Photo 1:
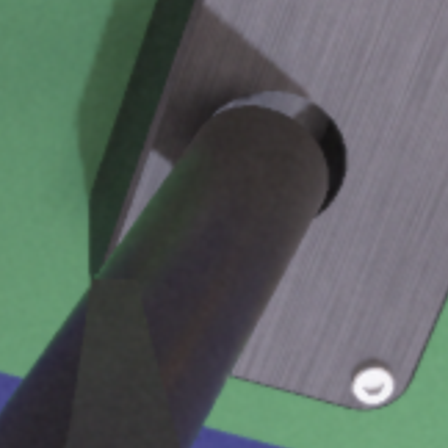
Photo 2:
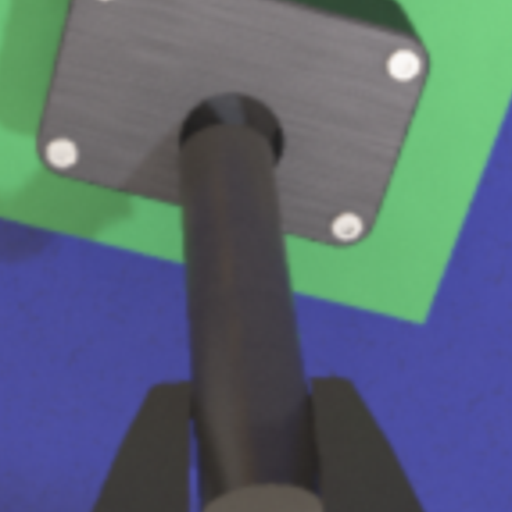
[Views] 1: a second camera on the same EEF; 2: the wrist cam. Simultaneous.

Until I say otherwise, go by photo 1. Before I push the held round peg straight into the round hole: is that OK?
Not yet. Swing the held round peg's rear end 22° to the right, pivoting on its leading end. Move the held round peg 1.4 mm to the right and 1.6 mm further from the camera. Then push it straight in.
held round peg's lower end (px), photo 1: (258, 169)
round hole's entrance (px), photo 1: (269, 163)
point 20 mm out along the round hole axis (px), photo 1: (286, 236)
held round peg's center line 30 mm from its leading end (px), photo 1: (182, 293)
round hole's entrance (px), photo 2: (231, 142)
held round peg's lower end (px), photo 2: (225, 159)
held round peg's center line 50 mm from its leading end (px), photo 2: (248, 380)
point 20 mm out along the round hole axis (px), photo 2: (232, 183)
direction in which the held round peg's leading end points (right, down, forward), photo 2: [-0.07, -0.67, 0.74]
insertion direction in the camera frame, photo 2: [0.00, -0.35, 0.94]
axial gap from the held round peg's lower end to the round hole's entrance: 4.3 mm
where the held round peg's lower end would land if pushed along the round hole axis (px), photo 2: (225, 151)
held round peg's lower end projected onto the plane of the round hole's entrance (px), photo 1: (255, 155)
